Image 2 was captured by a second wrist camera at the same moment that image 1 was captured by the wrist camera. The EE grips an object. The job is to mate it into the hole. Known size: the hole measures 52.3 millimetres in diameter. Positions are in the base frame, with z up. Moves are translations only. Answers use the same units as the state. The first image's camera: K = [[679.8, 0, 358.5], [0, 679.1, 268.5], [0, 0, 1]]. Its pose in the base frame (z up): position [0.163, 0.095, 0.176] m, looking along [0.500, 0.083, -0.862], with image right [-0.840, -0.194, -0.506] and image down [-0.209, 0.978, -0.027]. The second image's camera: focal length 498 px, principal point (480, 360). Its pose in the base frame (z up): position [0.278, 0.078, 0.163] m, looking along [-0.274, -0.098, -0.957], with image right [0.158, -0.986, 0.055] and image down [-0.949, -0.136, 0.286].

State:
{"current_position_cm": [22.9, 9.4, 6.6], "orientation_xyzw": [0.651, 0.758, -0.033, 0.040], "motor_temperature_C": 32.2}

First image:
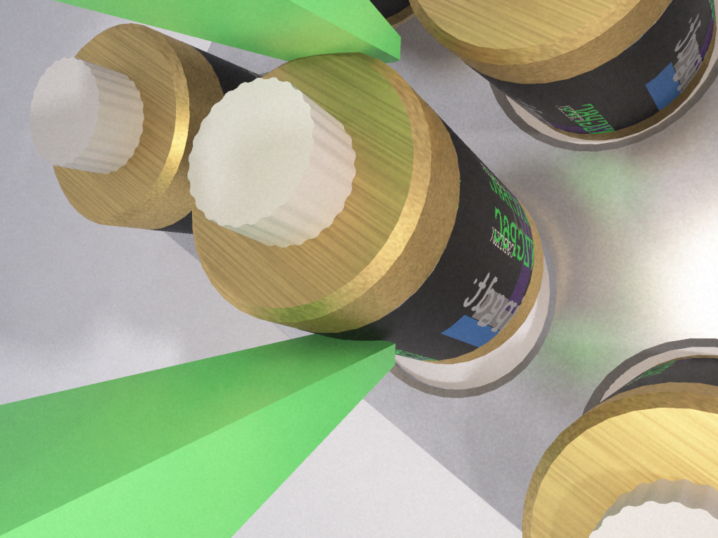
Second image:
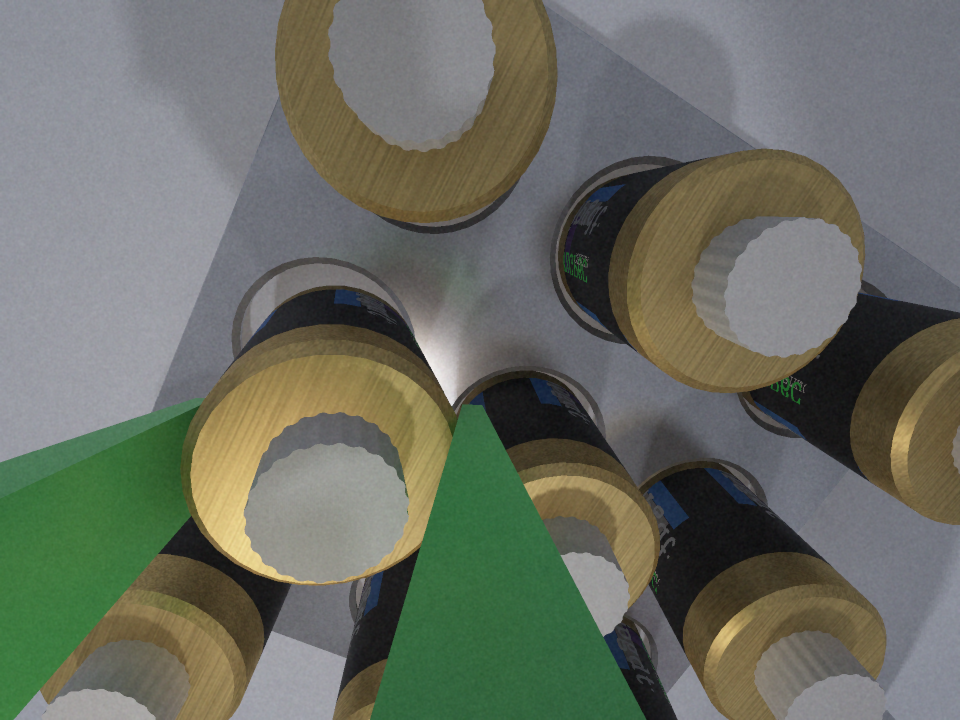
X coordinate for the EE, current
22.9 cm
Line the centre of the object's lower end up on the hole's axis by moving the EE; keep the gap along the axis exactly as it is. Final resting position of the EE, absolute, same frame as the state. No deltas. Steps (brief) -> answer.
Now at [22.9, 9.4, 6.6]
Move by [0.2, 0.5, 0.0]
x: 22.9 + 0.2 = 23.1
y: 9.4 + 0.5 = 9.9
z: 6.6 + 0.0 = 6.6
Final answer: [23.1, 9.9, 6.6]
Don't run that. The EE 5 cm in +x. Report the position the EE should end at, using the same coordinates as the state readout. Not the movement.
[27.9, 9.4, 6.6]
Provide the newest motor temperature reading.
32.2 C
